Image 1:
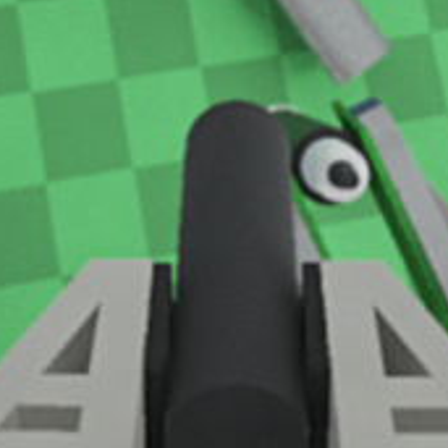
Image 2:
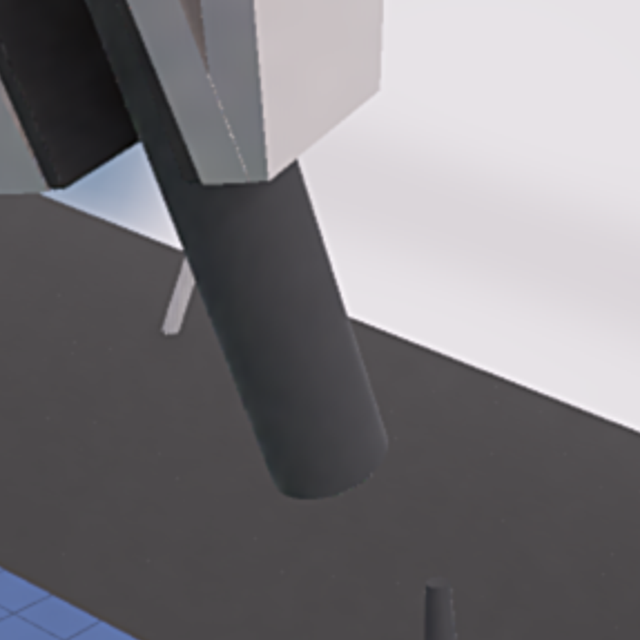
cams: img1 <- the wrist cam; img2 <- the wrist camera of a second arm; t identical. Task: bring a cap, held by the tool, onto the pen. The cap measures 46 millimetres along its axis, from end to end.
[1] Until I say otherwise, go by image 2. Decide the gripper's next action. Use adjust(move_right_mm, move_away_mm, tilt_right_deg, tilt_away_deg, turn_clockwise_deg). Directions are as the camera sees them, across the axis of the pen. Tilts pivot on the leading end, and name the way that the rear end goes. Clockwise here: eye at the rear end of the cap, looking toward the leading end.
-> adjust(7.9, -8.9, 13, 18, 0)
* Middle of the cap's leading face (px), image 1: (236, 146)
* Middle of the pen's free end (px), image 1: (350, 180)
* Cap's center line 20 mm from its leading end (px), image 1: (236, 254)
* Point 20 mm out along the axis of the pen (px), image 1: (376, 197)
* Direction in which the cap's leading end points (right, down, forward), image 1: [0.01, -0.25, 0.97]
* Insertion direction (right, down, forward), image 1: [-0.03, 0.14, 0.99]
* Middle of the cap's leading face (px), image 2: (331, 460)
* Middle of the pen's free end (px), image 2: (438, 582)
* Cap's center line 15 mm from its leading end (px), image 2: (275, 303)
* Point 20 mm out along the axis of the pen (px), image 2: (430, 314)
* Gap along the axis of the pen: 6.7 mm
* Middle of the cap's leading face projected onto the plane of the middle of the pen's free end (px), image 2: (334, 540)
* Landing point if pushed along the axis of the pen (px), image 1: (233, 143)
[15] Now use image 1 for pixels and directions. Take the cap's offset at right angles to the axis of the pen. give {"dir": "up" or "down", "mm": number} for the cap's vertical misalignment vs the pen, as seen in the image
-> {"dir": "up", "mm": 3.6}
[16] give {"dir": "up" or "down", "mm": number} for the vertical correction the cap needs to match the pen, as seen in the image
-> {"dir": "down", "mm": 3.6}
